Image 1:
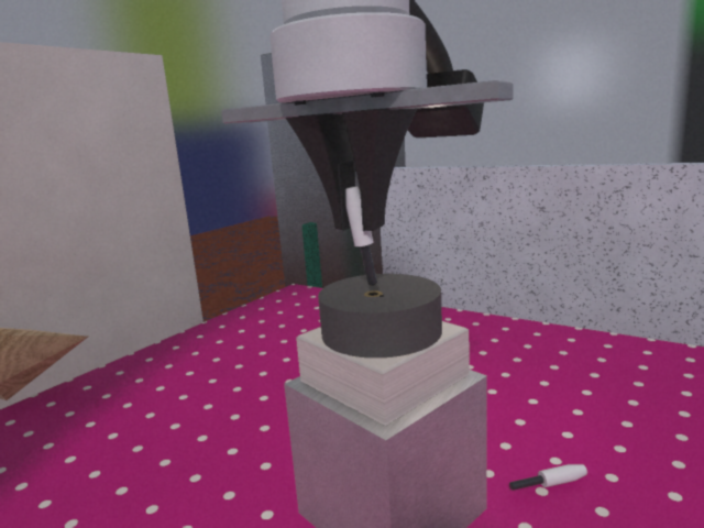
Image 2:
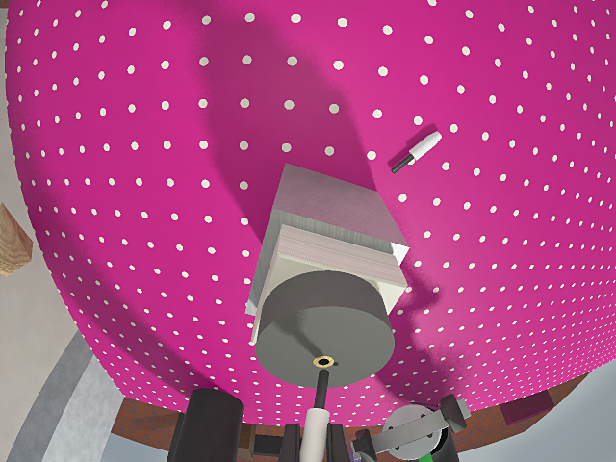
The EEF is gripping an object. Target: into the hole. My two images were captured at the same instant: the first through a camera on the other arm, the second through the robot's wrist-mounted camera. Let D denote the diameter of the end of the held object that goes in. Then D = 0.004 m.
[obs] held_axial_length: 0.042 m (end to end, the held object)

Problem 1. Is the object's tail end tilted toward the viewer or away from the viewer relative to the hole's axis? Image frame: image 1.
away

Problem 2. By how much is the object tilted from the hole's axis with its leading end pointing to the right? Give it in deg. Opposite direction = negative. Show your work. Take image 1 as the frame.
Leading end at [372, 284]
30 mm back along its center line: [358, 216]
If it were straight, that would be at [368, 215]
The difference has a component of 10.8 px to the left
At about 2.42 px/mm, that's 10.8 / 2.42 = 4.5 mm
Its tail end leans asin(4.5 / 30) = 9° that way, so its leading end points to the right
=> +9

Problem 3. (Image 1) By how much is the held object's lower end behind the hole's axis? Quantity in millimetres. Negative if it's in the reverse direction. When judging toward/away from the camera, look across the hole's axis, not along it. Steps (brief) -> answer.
Image 1: leading end at [372, 284], hole at [373, 294]
Image 2: leading end at [324, 370], hole at [323, 361]
Let g be the gap along the axis, d the offset away from image 1's camera, and s the offset to the right in image 1
s ≈ 0.1 mm
In image 1 it looks 4.1 mm out along the axis: 0.95 g + 0.32 d = 4.1
In image 2 it looks 3.6 mm out along the axis: 0.83 g - 0.51 d - 0.24 s = 3.6
Solving: g = 4.3 mm, d = -0.1 mm
=> -0.1
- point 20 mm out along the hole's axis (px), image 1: [370, 248]
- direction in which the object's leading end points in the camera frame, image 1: [0.21, 0.95, 0.21]
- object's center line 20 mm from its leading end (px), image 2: [317, 417]
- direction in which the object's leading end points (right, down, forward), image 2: [0.15, -0.51, 0.84]
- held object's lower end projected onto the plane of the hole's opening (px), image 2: [324, 361]
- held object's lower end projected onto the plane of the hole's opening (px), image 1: [373, 294]
